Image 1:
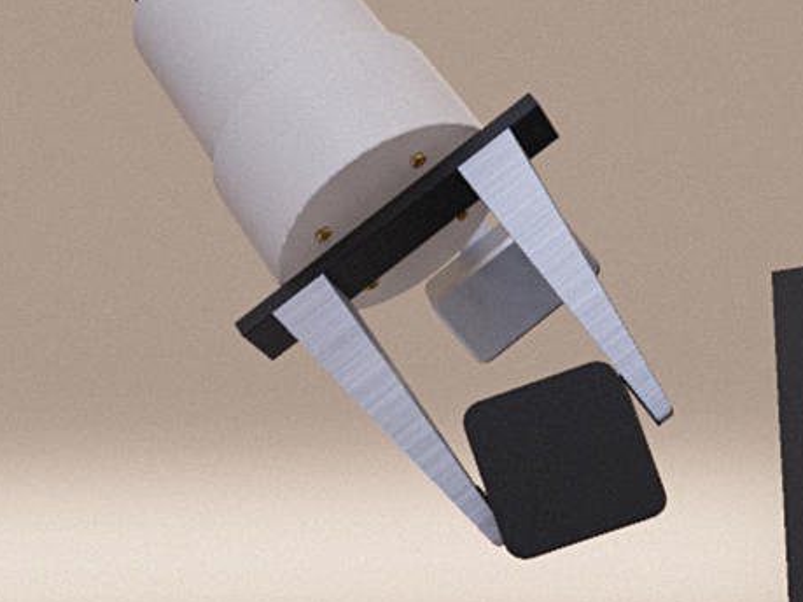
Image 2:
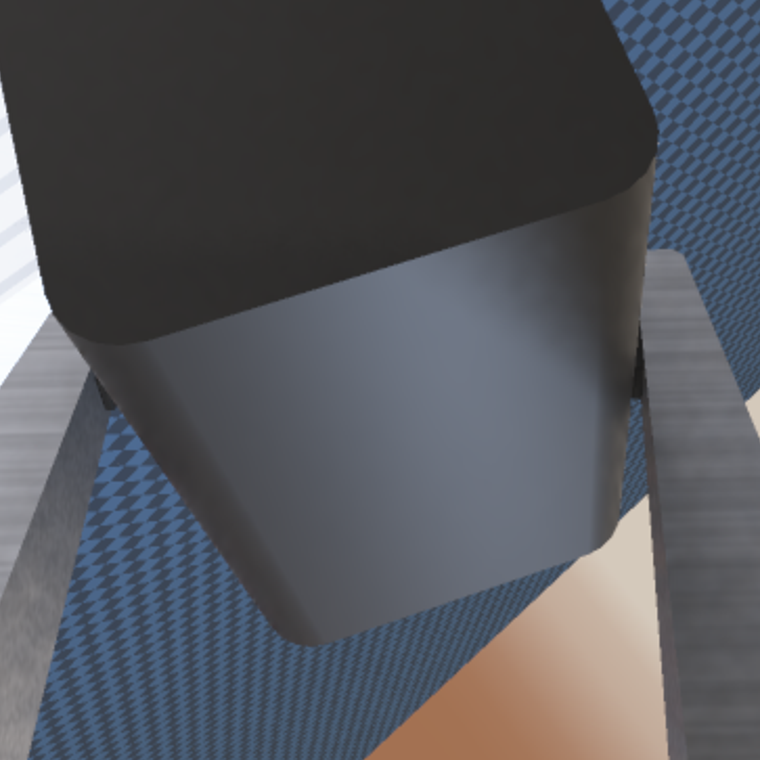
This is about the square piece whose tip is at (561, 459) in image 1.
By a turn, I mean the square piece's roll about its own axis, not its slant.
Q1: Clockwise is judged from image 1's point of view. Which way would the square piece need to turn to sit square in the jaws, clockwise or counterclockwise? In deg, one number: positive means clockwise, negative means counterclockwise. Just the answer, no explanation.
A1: -18
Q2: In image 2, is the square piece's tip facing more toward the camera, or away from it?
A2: away
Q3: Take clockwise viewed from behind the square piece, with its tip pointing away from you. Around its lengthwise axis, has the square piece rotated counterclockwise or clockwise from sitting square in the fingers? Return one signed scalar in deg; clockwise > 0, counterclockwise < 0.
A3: -18
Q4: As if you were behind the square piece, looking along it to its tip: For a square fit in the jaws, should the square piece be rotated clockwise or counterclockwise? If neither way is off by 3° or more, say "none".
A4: clockwise
